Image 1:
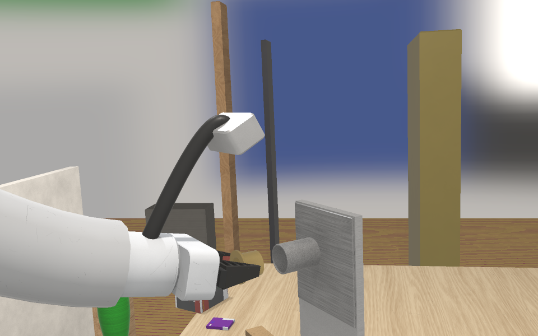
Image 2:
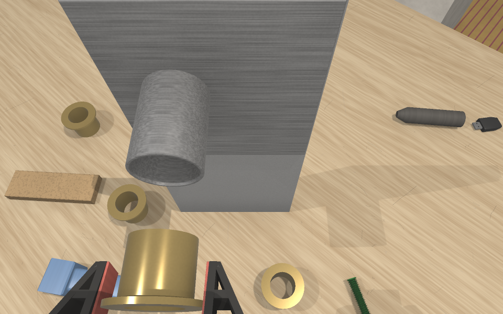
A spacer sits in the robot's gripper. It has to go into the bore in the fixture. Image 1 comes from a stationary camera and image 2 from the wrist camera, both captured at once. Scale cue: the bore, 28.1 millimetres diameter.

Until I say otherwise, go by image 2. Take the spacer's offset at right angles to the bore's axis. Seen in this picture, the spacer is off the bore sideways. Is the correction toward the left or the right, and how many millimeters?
Toward the left, 2.7 mm

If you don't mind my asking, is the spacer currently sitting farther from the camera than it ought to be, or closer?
closer

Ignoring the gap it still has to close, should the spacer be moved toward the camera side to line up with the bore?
No
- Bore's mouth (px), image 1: (279, 259)
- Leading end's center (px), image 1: (257, 262)
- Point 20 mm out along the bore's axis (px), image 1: (262, 263)
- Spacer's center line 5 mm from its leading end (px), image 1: (253, 263)
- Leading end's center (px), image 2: (164, 238)
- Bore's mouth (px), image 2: (165, 172)
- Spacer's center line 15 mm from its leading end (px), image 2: (158, 283)
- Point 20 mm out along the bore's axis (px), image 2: (158, 221)
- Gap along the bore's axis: 27.3 mm
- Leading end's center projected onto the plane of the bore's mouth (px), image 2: (173, 168)
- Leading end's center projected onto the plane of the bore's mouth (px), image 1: (281, 257)

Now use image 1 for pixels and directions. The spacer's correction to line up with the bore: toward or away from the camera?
Away

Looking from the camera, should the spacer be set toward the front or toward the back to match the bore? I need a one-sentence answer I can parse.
It should be set toward the back.
